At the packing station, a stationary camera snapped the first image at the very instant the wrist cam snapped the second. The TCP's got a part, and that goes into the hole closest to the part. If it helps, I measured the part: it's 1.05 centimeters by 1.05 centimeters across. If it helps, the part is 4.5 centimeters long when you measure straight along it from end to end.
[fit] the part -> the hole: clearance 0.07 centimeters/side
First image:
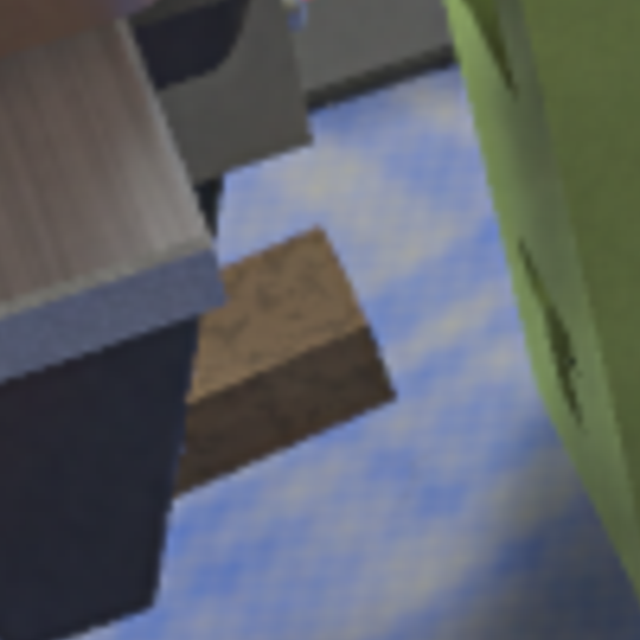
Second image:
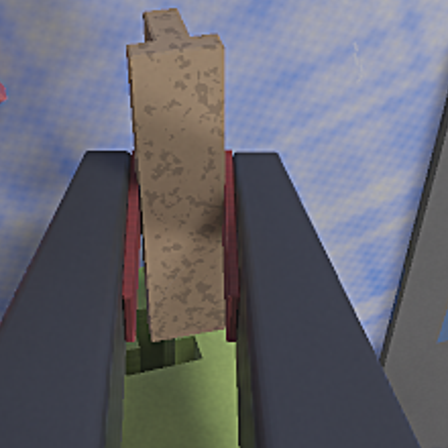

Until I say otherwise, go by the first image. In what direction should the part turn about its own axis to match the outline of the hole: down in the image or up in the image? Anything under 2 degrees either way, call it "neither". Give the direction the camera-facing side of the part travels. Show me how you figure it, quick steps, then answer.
Across its leading end, its midline runs from (345, 272) to (390, 379)
Matched to the hole, that would run from (344, 269) to (391, 382)
So it's rolled about 4° down in the image
Answer: Up
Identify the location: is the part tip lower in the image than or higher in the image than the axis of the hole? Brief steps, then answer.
Leading end at (368, 326), hole at (557, 347)
Gap along the axis ≈ 10.9 mm
Pushed straight in, it lands at (532, 269)
Its miss has a component of 81.9 px up in the image
Scale that way ≈ 15.03 px/mm
Offset = 81.9 / 15.03 = 5.4 mm
Answer: Higher
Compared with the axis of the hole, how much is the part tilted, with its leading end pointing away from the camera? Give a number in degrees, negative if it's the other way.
-3
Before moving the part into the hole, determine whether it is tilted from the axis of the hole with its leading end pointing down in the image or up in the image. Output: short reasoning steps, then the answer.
Leading end at (368, 326)
10 mm back along its center line: (218, 392)
If it were straight, that would be at (213, 379)
The difference has a component of 13.2 px down in the image
At about 15.41 px/mm, that's 13.2 / 15.41 = 0.9 mm
Its rear end leans asin(0.9 / 10) = 5° that way, so its leading end points up in the image
Answer: Up
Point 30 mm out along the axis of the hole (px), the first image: (97, 509)
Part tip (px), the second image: (181, 310)
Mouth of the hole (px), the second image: (155, 337)
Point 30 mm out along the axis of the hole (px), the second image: (151, 197)
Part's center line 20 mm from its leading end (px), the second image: (176, 202)
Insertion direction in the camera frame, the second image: [-0.01, 0.71, 0.70]
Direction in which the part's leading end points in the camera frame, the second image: [0.03, 0.78, 0.63]
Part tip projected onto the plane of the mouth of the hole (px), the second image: (181, 356)
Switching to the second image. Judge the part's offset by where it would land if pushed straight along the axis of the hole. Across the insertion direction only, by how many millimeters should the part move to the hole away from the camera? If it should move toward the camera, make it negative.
+3.8 mm
